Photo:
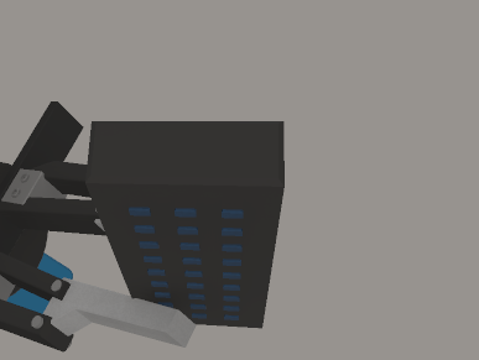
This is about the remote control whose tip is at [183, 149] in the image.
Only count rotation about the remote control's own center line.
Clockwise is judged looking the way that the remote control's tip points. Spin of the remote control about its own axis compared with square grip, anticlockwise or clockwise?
Clockwise
